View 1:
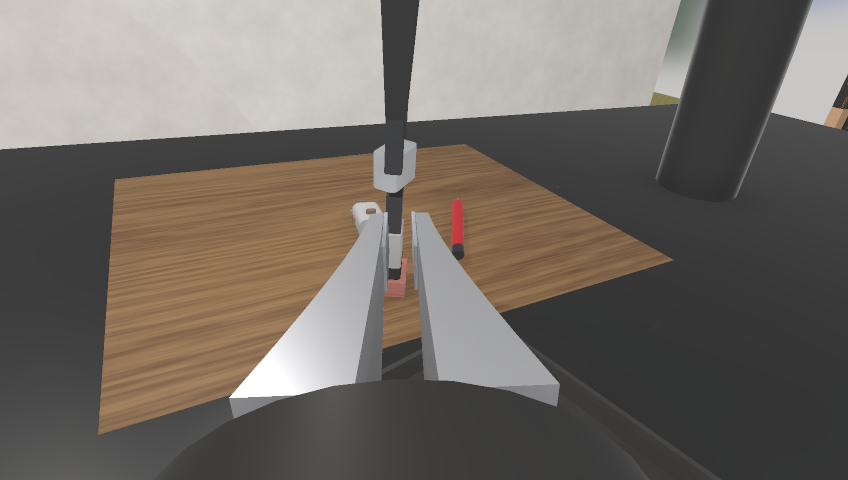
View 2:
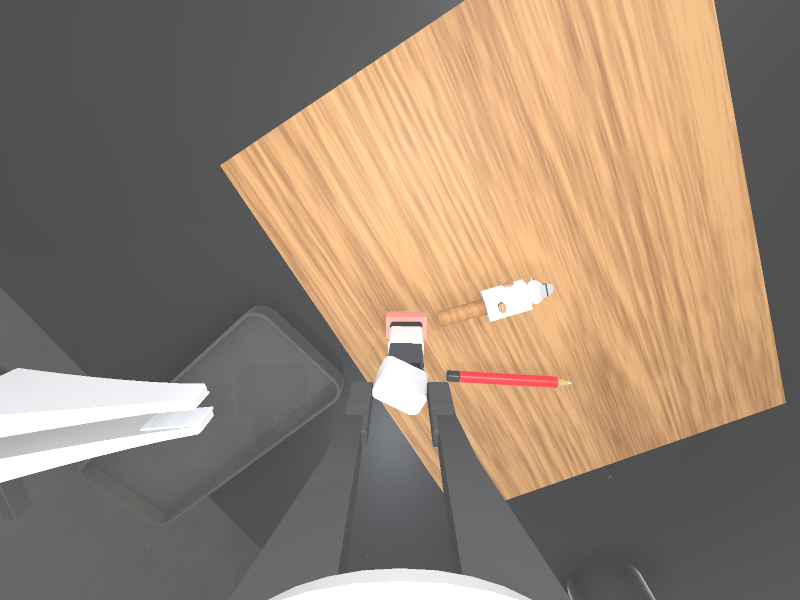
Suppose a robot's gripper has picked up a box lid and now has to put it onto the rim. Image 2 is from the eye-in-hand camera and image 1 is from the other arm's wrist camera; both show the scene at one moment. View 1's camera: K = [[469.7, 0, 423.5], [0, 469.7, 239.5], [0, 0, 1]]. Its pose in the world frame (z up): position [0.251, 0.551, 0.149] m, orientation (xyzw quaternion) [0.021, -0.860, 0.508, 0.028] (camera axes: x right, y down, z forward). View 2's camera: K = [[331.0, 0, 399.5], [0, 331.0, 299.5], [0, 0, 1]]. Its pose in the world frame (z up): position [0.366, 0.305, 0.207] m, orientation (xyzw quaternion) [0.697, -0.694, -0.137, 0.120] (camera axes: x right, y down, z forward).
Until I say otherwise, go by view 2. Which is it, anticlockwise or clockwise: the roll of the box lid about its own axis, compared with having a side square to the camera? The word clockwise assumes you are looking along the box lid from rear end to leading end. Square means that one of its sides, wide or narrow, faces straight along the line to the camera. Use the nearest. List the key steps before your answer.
Across its leading end, its midline runs from (381, 363) to (424, 383)
Square to the camera, that would run from (379, 369) to (426, 378)
So it's rolled about 17° clockwise
So: clockwise

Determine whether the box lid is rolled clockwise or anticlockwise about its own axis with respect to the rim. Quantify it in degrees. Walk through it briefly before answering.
Across its leading end, its midline runs from (381, 363) to (424, 383)
Matched to the rim, that would run from (379, 372) to (426, 375)
So it's rolled about 26° clockwise
So: clockwise, 26°

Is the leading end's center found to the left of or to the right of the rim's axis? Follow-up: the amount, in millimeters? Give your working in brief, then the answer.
Leading end at (403, 373), rim at (405, 368)
Gap along the axis ≈ 5.8 mm
Pushed straight on, it lands at (403, 368)
Its miss has a component of 2.5 px to the left
Scale that way ≈ 1.76 px/mm
Offset = 2.5 / 1.76 = 1.4 mm
So: left, 1.4 mm

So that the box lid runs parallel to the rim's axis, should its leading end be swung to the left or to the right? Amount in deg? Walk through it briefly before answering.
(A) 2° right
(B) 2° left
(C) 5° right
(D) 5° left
Leading end at (403, 373)
10 mm back along its center line: (401, 384)
If it were straight, that would be at (402, 384)
The difference has a component of 1.7 px to the left
At about 1.91 px/mm, that's 1.7 / 1.91 = 0.9 mm
Its rear end leans asin(0.9 / 10) = 5° that way, so its leading end points to the right
So: D

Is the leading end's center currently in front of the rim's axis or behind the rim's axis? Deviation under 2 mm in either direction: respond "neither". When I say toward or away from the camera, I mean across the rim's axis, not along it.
neither

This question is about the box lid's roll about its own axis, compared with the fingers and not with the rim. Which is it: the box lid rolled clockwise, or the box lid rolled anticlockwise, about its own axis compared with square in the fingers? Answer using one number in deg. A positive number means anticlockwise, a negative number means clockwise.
-26

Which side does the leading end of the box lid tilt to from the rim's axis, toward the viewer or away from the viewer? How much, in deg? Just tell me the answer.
0°
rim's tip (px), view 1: (395, 190)
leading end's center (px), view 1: (394, 181)
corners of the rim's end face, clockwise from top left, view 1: (388, 182), (404, 184), (402, 198), (385, 197)
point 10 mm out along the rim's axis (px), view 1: (396, 173)
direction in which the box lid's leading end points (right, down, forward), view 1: [-0.06, 0.83, 0.56]
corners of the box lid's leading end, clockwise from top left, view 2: (387, 353), (430, 374), (418, 393), (376, 373)
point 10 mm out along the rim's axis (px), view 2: (405, 379)
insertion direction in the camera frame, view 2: [0.02, -0.36, 0.93]
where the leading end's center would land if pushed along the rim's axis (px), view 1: (394, 191)
